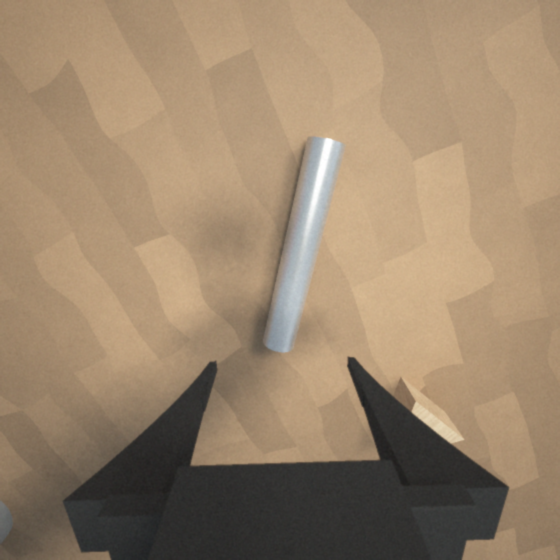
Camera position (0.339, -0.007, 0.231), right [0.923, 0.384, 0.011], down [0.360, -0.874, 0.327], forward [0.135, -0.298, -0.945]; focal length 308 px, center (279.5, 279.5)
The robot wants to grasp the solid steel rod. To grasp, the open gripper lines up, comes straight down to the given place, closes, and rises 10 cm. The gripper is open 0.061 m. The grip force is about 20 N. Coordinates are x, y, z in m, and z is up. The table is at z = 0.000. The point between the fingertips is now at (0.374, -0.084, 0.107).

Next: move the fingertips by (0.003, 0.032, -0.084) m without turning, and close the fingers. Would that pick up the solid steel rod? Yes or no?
No

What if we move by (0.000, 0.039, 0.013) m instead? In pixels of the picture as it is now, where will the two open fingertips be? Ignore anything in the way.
(243, 306) and (399, 301)

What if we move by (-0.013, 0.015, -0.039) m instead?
(216, 296) and (324, 293)
